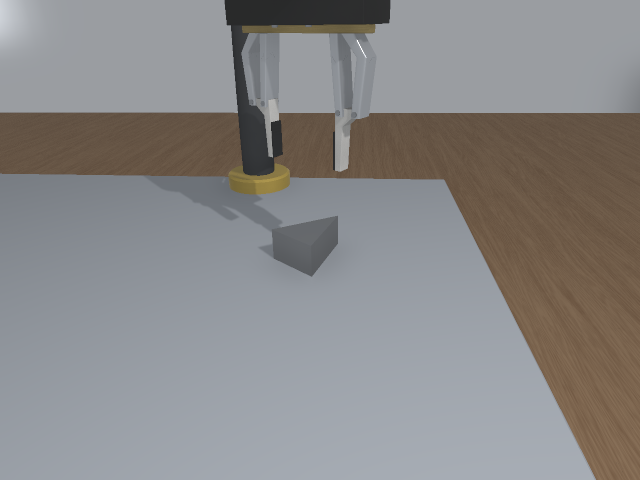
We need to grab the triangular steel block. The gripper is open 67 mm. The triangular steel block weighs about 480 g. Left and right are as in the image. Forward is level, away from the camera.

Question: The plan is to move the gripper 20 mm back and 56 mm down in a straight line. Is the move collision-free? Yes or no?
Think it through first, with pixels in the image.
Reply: Path of the gripper's tip: [306, 162] to [307, 228]
Height above the table: 103 mm to 47 mm
Nothing is in the way.
Answer: Yes
